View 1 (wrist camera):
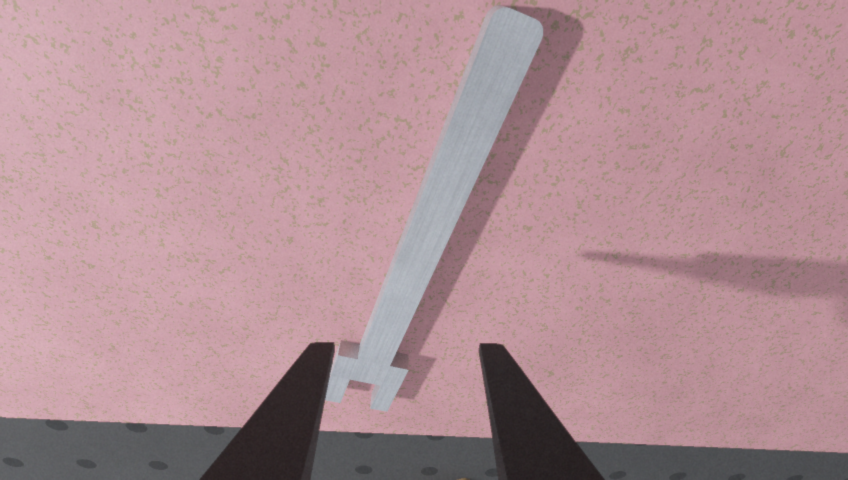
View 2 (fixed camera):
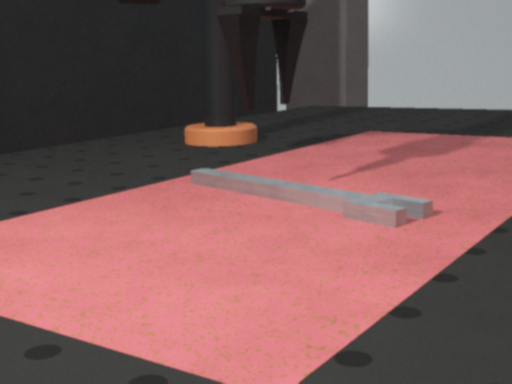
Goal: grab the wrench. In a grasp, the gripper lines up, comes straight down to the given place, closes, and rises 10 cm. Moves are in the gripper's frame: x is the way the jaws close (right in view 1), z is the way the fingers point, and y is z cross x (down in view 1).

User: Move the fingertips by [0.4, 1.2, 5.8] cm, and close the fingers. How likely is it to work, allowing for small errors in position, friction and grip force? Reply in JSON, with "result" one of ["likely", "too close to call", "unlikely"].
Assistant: {"result": "too close to call"}
